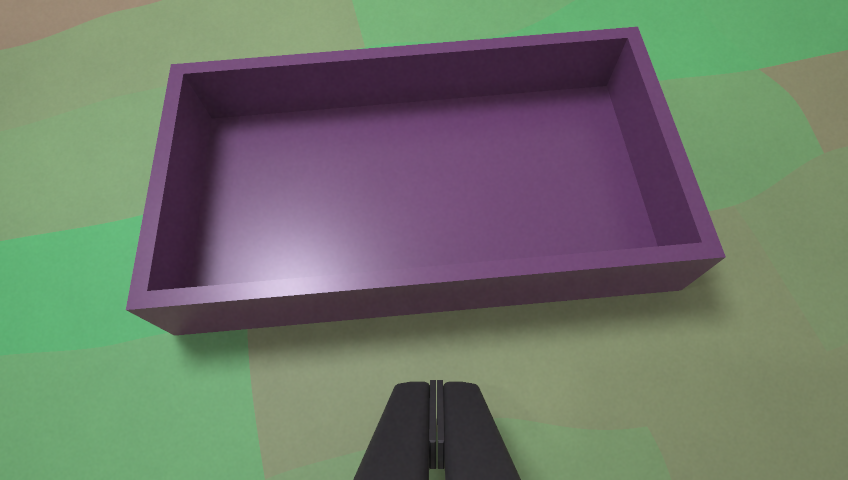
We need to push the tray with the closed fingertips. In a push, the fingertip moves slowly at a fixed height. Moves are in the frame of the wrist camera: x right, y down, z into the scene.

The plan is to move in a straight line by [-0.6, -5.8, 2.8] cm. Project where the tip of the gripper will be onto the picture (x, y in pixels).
[413, 146]

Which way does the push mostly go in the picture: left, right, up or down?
up

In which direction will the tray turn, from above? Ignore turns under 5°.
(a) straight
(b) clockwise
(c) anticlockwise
a

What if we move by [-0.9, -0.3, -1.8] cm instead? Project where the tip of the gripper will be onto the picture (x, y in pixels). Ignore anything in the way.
[389, 407]
